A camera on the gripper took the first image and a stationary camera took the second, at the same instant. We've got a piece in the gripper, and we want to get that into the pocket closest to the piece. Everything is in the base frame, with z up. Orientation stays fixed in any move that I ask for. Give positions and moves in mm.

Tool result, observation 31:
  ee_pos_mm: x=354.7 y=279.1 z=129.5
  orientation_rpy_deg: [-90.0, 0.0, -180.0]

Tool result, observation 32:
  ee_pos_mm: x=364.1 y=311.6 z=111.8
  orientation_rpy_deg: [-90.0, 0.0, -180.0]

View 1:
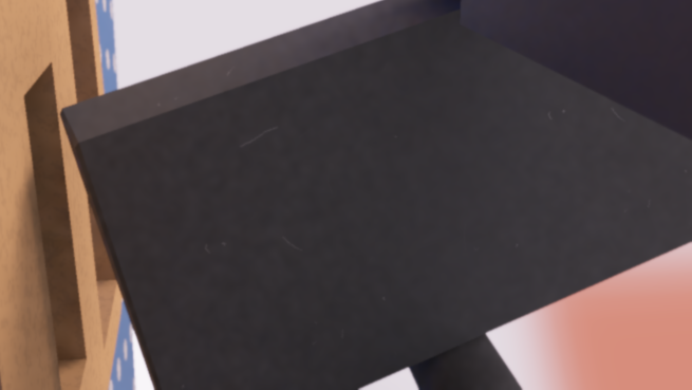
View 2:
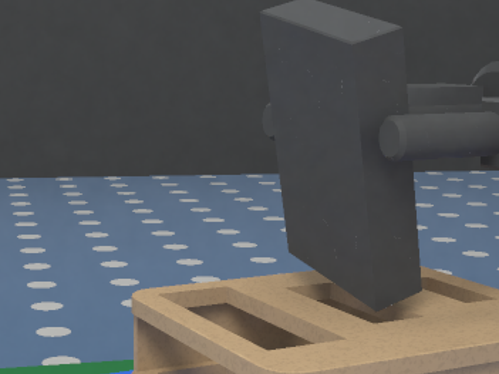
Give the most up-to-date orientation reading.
[-90.0, 0.0, -180.0]

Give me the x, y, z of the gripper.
x=364.1 y=311.6 z=111.8
